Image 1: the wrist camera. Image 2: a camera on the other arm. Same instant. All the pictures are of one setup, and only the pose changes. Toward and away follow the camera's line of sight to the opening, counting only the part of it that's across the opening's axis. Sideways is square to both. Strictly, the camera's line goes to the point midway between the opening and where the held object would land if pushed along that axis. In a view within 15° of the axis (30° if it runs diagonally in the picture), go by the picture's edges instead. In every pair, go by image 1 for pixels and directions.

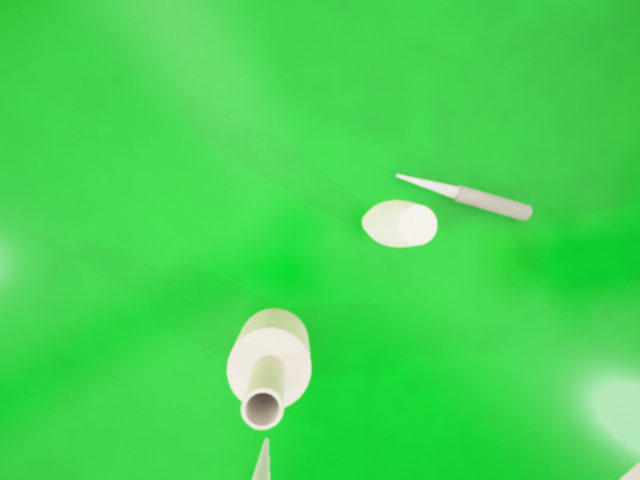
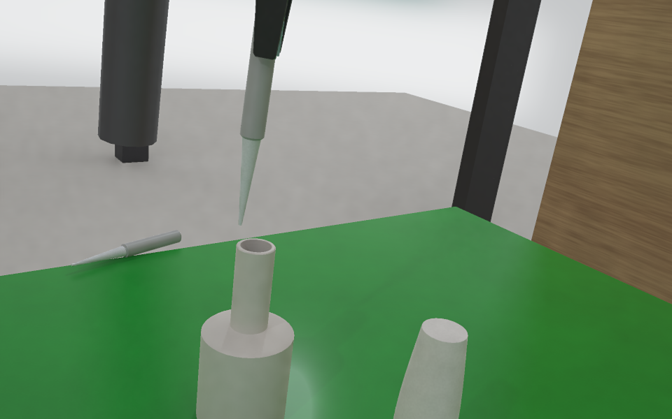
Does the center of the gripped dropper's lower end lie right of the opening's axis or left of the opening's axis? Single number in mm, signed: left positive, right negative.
-3
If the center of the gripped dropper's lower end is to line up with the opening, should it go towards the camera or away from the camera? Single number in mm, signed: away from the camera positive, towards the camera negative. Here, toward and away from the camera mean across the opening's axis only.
-7
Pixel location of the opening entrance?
(262, 409)
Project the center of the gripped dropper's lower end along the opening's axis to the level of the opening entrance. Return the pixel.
(268, 427)

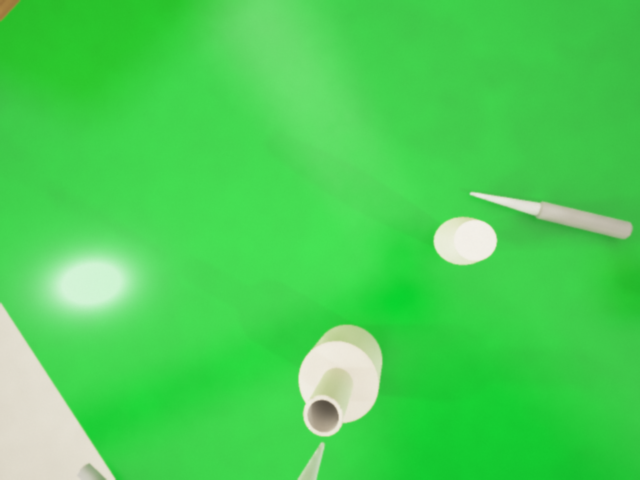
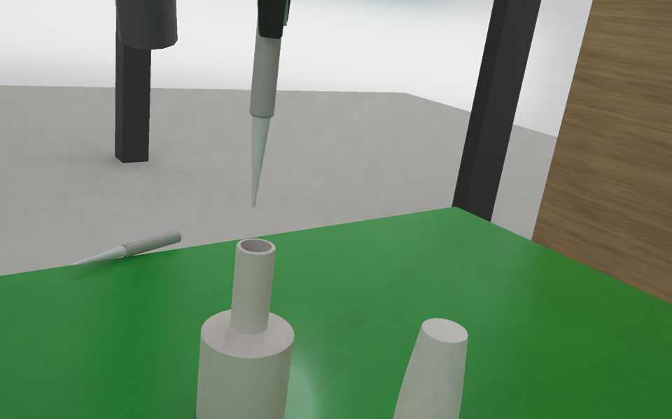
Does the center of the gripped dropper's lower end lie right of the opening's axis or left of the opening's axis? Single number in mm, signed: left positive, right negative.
-4
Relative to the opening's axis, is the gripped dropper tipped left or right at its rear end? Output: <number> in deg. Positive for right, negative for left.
-1
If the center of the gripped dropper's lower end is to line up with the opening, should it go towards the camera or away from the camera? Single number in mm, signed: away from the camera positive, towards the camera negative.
-1
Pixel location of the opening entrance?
(323, 416)
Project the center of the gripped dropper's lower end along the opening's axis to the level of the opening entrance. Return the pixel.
(330, 422)

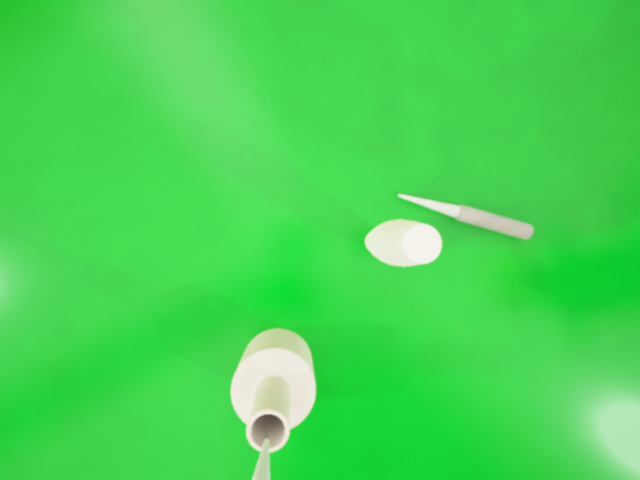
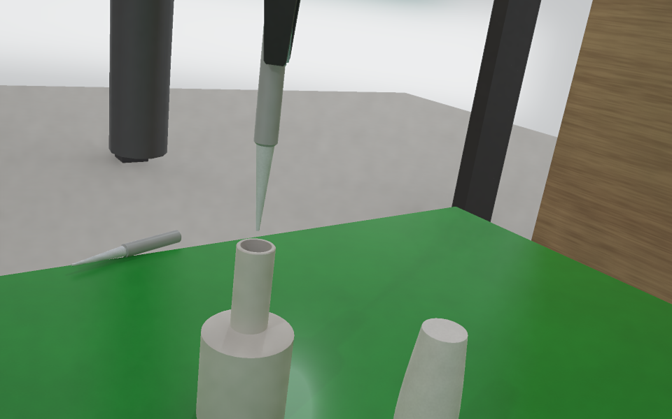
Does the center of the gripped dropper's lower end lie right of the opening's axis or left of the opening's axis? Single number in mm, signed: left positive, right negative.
0
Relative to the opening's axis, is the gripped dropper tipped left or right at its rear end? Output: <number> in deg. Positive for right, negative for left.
0
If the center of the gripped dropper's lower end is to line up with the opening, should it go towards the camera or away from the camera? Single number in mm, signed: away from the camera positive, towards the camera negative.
0
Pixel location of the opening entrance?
(267, 431)
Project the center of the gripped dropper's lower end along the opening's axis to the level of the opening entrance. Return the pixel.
(267, 431)
